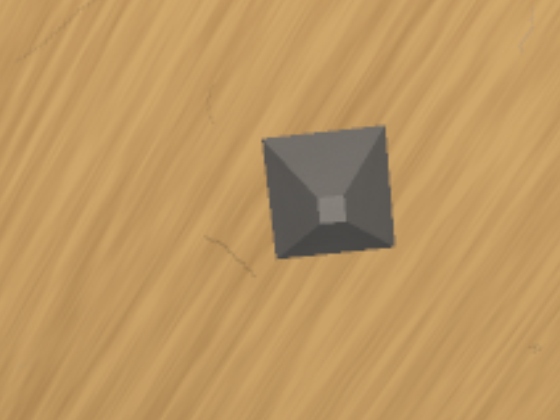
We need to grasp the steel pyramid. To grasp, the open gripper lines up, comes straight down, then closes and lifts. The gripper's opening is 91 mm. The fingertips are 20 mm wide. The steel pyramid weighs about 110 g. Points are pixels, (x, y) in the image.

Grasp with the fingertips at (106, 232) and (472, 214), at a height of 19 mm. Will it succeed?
Yes
